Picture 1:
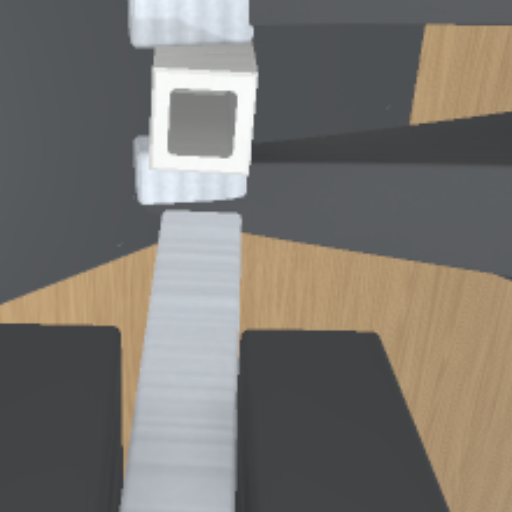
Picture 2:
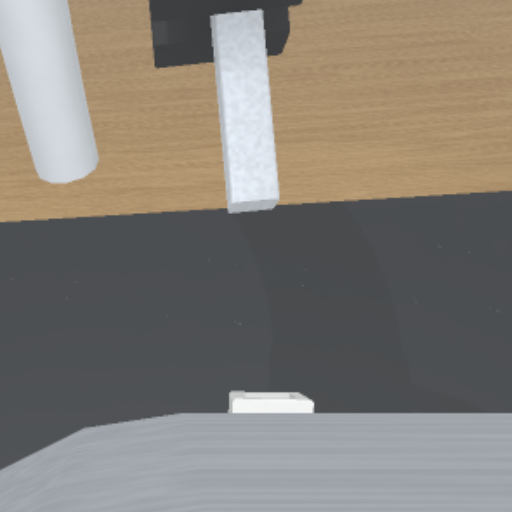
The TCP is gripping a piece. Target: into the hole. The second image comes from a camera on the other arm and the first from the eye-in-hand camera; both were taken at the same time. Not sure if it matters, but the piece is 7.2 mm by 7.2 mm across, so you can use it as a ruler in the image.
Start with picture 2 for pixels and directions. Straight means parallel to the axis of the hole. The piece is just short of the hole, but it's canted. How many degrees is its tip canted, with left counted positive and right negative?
-6°
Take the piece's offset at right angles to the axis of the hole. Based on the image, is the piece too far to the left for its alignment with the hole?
Yes
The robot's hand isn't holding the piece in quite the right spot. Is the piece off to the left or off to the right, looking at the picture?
It's off to the left.
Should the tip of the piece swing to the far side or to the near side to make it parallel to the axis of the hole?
Far side
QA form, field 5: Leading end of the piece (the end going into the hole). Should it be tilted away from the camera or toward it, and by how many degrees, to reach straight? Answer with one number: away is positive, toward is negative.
2°
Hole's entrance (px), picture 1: (201, 123)
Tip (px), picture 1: (200, 247)
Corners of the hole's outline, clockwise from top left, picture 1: (170, 87), (238, 91), (232, 158), (166, 154)
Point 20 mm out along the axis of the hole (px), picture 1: (203, 184)
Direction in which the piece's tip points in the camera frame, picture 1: [0.07, -0.62, 0.78]
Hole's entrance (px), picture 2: (268, 395)
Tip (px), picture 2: (253, 205)
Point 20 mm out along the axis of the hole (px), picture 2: (270, 266)
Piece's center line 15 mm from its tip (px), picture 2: (244, 109)
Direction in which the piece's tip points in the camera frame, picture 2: [0.09, 1.00, -0.01]
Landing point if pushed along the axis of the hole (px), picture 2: (250, 395)
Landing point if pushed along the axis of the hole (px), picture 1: (199, 148)
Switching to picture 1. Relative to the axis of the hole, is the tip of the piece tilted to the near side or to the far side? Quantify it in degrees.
Near side, 6 degrees
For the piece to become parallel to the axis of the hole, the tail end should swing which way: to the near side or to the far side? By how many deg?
Near side, 6 degrees
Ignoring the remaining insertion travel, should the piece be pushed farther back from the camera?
No.
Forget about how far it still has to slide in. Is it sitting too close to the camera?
No
